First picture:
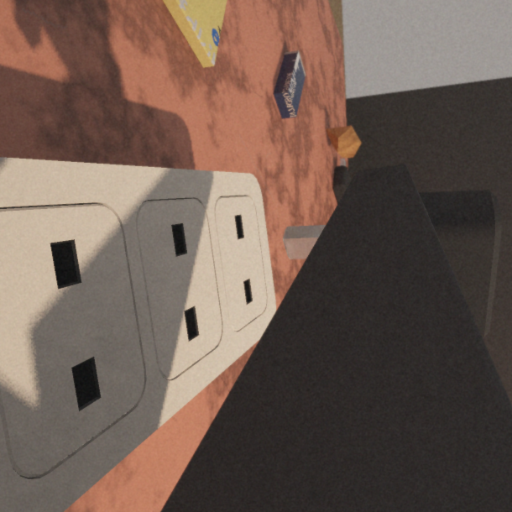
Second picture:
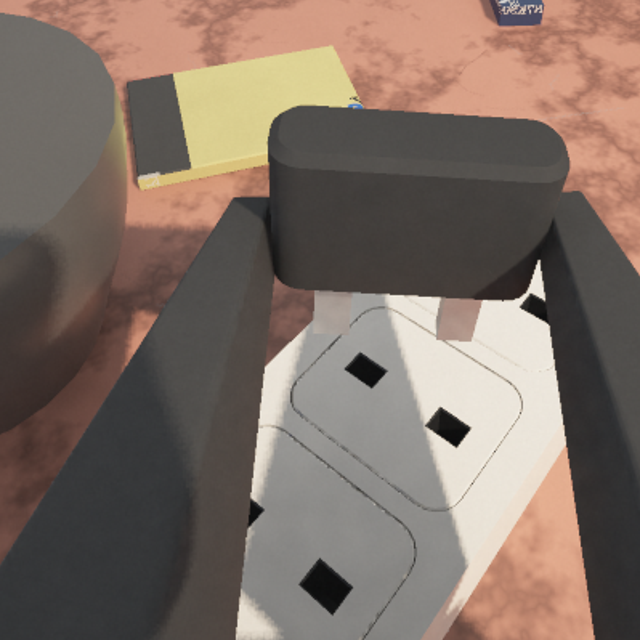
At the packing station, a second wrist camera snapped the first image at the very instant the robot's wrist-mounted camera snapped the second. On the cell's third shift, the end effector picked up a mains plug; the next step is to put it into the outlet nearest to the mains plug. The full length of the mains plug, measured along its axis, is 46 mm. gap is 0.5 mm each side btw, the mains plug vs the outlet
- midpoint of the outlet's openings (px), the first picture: (185, 281)
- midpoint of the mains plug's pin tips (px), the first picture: (296, 276)
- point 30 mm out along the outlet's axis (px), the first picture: (298, 271)
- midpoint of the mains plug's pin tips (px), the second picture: (392, 329)
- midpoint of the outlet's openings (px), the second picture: (405, 397)
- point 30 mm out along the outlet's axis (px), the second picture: (409, 312)
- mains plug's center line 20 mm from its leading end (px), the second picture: (402, 258)
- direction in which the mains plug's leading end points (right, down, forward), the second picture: [-0.06, 0.72, 0.69]
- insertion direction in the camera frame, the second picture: [0.01, 0.73, 0.69]
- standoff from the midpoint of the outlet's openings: 31.0 mm
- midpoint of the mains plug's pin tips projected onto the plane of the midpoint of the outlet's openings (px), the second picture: (390, 416)
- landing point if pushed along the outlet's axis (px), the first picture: (174, 287)
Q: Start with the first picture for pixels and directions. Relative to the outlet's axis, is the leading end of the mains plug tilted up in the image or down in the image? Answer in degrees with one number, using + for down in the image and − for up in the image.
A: -3
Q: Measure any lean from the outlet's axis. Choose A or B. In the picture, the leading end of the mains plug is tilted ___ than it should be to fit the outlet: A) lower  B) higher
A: B
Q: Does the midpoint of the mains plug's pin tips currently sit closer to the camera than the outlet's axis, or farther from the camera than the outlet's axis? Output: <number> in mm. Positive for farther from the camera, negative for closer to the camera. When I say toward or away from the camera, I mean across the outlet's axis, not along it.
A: -5.5
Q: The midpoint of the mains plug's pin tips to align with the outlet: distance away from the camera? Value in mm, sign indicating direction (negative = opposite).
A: 5.5
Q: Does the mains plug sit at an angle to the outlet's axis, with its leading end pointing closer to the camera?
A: yes
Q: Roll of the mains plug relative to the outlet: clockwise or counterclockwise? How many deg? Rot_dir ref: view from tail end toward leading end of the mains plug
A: 37° counterclockwise
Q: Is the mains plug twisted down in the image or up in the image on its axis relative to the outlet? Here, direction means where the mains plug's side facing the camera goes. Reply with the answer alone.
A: down
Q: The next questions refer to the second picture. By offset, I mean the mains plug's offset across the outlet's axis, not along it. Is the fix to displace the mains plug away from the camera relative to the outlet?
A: Yes
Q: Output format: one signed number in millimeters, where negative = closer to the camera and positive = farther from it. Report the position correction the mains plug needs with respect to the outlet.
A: 4.7
